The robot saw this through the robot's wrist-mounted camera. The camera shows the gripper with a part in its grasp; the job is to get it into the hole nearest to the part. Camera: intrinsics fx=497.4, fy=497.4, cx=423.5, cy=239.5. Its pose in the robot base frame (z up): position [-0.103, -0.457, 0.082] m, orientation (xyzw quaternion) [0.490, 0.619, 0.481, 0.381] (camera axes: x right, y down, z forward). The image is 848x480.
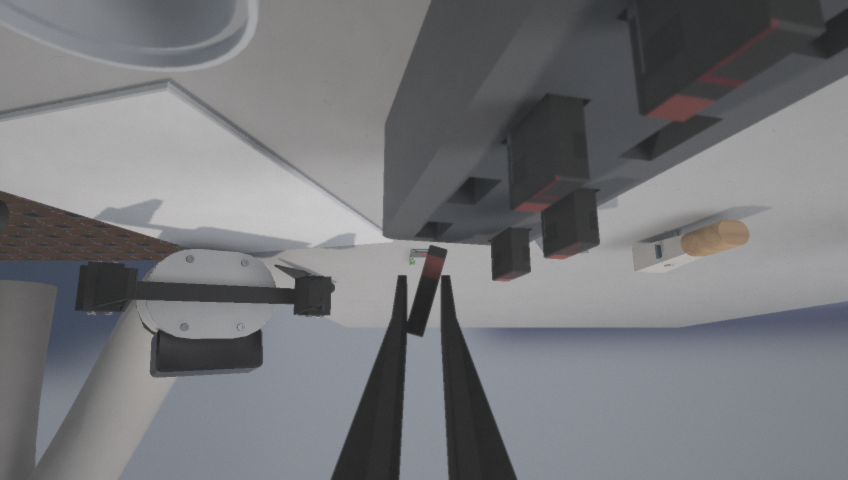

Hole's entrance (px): (433, 230)
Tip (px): (439, 247)
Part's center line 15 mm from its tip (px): (426, 289)
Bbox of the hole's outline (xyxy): [413, 221, 454, 238]
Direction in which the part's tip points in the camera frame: [0.28, -0.96, 0.02]
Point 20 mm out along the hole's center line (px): (433, 292)
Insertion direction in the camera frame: [0.00, -0.97, 0.25]
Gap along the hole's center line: 3.3 mm
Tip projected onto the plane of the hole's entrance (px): (438, 237)
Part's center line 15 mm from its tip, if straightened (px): (439, 291)
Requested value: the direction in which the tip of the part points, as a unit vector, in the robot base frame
[-0.28, 0.22, -0.93]
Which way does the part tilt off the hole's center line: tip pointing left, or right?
Right
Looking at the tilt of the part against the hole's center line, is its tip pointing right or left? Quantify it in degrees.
16 deg right
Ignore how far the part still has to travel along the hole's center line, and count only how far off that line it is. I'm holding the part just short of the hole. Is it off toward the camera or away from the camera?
It's off away from the camera.
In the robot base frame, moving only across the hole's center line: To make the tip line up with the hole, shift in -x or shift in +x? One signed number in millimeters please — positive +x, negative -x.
-8.9
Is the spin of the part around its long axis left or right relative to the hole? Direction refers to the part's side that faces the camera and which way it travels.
Left
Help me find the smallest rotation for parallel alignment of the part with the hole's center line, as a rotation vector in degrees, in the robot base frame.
[-13, -16, 0]
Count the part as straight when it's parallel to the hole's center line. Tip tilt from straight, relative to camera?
13° toward the camera.
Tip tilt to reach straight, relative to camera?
13° away from the camera.
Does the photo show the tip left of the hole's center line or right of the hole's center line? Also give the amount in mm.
1.9 mm right
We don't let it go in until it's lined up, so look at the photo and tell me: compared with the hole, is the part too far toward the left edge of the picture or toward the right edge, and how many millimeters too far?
Toward the right edge, 1.9 mm
